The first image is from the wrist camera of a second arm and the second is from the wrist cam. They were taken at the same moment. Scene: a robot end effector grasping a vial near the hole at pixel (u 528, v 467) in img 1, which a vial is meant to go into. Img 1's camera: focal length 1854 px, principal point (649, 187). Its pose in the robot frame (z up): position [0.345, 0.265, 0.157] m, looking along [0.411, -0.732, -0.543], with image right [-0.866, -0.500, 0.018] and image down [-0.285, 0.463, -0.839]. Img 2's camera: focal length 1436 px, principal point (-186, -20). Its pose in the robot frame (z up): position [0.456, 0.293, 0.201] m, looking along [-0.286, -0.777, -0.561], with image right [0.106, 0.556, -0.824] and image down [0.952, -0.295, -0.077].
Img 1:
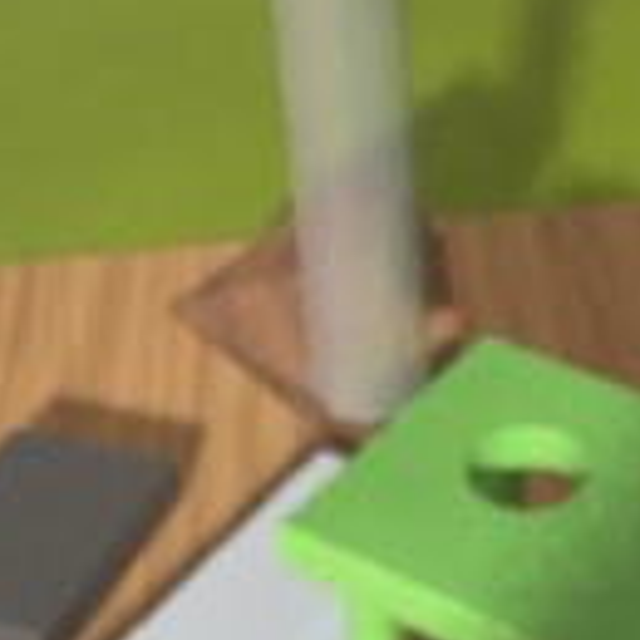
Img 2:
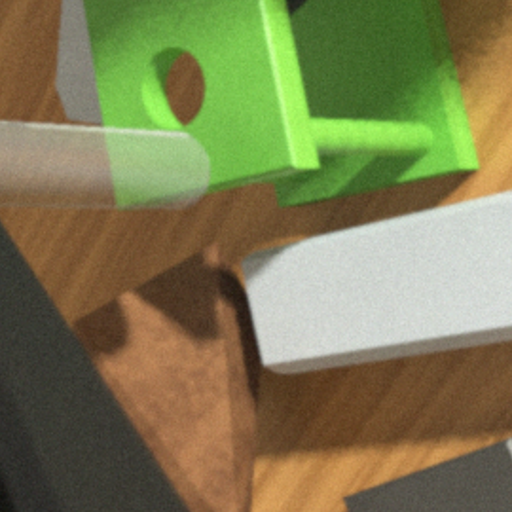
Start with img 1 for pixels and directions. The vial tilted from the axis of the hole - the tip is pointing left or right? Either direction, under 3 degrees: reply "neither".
neither
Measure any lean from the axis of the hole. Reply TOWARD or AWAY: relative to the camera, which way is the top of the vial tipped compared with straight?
TOWARD
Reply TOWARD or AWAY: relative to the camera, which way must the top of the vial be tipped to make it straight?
AWAY
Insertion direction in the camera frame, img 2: [0.82, 0.08, 0.56]
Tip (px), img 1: (371, 388)
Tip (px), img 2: (182, 170)
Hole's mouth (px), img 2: (173, 88)
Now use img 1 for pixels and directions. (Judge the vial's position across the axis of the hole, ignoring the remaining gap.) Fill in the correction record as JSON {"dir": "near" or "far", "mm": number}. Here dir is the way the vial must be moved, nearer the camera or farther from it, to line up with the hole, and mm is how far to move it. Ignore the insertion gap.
{"dir": "near", "mm": 3.4}
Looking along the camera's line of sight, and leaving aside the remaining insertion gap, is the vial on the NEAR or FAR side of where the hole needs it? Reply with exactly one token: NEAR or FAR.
FAR
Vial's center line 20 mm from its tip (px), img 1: (358, 207)
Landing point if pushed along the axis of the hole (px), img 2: (220, 170)
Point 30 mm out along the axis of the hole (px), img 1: (521, 194)
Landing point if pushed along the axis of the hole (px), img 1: (377, 453)
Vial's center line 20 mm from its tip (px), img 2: (76, 166)
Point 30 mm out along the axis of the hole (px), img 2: (16, 80)
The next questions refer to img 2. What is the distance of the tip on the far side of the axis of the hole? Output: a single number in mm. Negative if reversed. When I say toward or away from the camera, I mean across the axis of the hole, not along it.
-8.5
